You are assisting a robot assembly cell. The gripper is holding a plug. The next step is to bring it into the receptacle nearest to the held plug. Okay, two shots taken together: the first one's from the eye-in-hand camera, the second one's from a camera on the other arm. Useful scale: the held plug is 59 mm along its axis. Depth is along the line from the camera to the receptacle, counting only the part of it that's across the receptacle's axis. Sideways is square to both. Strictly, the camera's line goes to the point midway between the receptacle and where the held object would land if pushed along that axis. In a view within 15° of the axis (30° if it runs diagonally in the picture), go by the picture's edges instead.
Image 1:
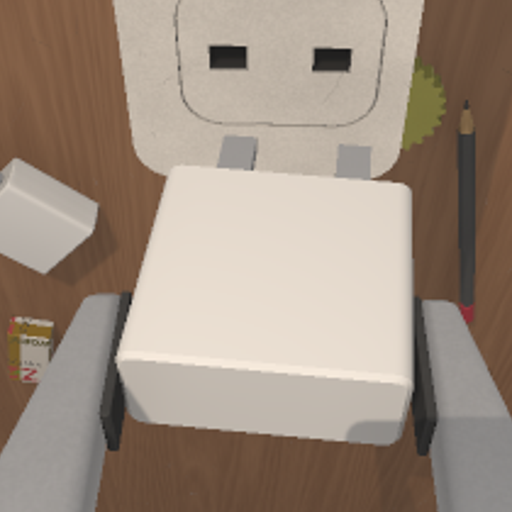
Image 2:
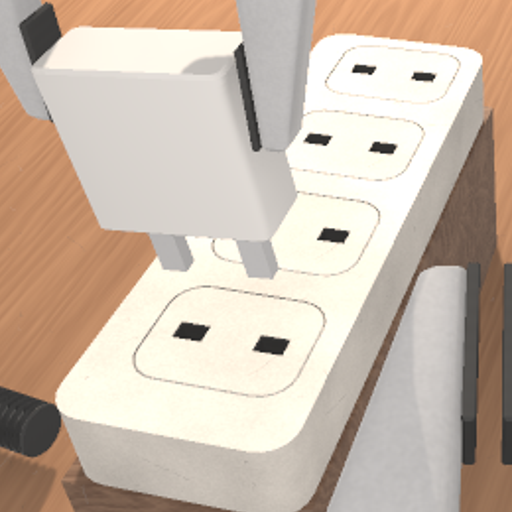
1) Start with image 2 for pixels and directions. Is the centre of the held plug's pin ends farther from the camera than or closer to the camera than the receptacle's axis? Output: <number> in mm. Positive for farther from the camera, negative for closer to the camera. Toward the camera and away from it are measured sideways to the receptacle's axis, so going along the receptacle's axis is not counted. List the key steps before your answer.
Image 2: tip at (221, 270), receptacle at (231, 338)
Image 1: tip at (297, 147), receptacle at (280, 59)
Let g be the gap along the axis, d the offset away from image 2's camera, and s the offset to the right in image 2
s ≈ 1.4 mm
In image 2 it looks 16.2 mm out along the axis: 0.73 g + 0.68 d = 16.2
In image 1 it looks 16.4 mm out along the axis: 0.53 g - 0.71 d - 0.45 s = 16.4
Solving: g = 26.3 mm, d = -4.4 mm
Answer: -4.4
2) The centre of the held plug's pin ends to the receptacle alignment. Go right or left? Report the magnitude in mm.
left, 1.4 mm
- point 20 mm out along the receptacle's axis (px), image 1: (279, 115)
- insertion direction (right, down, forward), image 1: [0.00, -0.74, 0.67]
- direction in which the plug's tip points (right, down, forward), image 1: [0.09, -0.75, 0.65]
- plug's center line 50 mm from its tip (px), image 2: (155, 88)
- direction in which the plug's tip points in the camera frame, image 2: [0.09, 0.76, 0.65]
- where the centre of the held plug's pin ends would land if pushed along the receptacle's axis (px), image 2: (239, 348)
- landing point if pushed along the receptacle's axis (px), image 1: (296, 71)
